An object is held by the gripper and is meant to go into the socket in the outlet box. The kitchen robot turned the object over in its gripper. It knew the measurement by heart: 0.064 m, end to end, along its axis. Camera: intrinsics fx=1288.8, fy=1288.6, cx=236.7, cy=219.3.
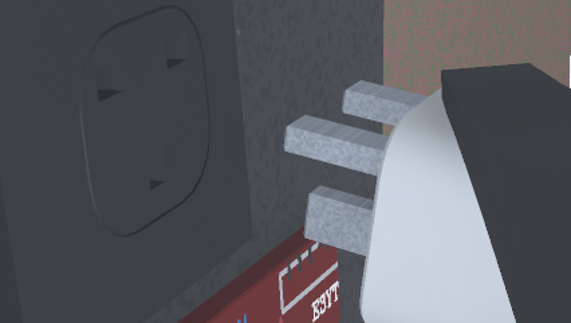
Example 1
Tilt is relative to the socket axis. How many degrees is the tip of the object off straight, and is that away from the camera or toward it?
3°, toward the camera

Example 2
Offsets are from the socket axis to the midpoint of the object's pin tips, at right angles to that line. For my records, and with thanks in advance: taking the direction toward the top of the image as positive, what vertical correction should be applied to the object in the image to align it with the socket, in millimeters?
+6.6 mm

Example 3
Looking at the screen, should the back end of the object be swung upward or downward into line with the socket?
upward
